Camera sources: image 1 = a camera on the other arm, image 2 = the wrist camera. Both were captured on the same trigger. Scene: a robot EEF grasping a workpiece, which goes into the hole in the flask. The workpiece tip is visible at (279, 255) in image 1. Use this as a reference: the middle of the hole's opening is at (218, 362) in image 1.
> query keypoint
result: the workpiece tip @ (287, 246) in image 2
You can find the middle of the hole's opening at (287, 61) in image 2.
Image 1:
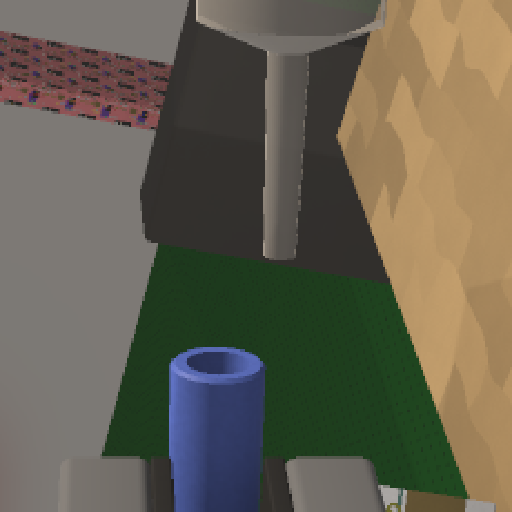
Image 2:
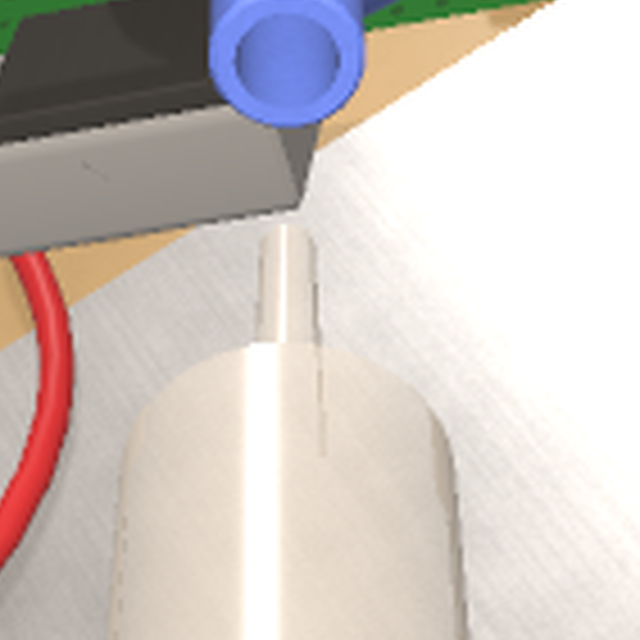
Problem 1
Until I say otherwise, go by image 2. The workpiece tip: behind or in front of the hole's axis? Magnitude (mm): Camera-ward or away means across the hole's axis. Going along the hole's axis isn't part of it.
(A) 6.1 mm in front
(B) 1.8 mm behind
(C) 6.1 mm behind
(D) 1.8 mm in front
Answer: C
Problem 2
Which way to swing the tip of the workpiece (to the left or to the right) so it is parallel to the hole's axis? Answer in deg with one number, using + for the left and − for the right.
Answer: 0
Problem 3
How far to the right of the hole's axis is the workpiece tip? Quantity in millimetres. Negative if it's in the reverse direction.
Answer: 0.0
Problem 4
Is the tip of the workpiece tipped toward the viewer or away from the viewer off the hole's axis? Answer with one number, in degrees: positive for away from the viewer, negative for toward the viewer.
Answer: 0
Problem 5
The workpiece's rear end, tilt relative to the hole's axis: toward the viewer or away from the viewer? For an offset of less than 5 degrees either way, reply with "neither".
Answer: neither
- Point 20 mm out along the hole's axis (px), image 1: (223, 181)
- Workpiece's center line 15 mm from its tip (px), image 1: (285, 112)
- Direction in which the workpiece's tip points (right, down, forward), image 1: [-0.01, 0.95, 0.33]
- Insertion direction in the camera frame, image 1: [-0.01, 0.95, 0.33]
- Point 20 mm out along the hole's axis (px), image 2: (287, 226)
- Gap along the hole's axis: 12.6 mm
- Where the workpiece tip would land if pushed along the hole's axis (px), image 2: (287, 144)
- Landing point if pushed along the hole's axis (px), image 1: (274, 368)
